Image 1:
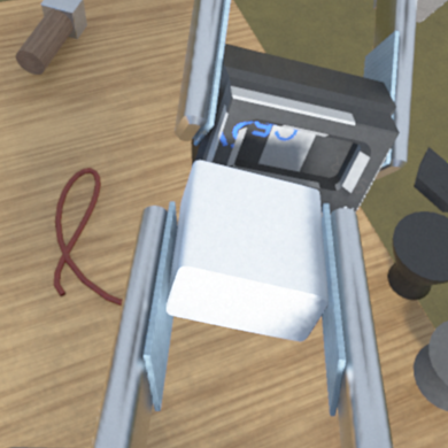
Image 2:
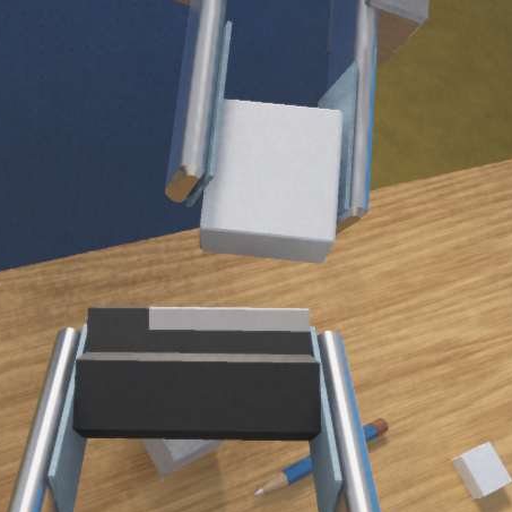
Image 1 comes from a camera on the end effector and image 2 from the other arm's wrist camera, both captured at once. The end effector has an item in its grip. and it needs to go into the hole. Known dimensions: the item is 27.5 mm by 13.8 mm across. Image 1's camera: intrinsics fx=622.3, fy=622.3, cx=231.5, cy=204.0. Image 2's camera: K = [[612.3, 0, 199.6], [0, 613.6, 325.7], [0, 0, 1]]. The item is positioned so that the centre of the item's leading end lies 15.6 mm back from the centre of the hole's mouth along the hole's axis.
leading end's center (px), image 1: (249, 197)
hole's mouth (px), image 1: (298, 163)
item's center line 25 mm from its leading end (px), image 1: (246, 287)
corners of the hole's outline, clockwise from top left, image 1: (250, 124), (365, 149), (340, 197), (231, 176)
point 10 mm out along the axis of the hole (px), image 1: (304, 189)
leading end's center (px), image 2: (264, 247)
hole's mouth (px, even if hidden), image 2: (199, 319)
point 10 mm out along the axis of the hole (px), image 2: (200, 271)
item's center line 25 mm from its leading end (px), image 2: (274, 140)
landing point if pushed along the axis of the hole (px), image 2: (264, 320)
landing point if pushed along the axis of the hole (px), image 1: (243, 154)
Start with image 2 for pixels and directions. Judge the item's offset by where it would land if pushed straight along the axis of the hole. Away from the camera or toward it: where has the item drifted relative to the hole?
Away from it
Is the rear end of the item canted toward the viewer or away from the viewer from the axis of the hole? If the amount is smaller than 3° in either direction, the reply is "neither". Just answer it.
away
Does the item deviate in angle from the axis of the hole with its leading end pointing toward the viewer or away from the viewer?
toward
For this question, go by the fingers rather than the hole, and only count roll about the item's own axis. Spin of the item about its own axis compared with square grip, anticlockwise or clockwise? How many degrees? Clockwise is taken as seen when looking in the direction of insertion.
clockwise, 17°
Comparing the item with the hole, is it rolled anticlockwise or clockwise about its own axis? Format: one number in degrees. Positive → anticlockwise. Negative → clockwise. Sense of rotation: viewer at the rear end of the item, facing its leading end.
0
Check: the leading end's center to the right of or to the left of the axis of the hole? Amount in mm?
right, 13.4 mm
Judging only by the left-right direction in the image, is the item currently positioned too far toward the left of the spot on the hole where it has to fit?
No
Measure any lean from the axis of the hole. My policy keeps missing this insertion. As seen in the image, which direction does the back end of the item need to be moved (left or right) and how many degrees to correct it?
Left, 5 degrees
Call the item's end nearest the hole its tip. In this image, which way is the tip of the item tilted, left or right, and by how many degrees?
Left, 5 degrees
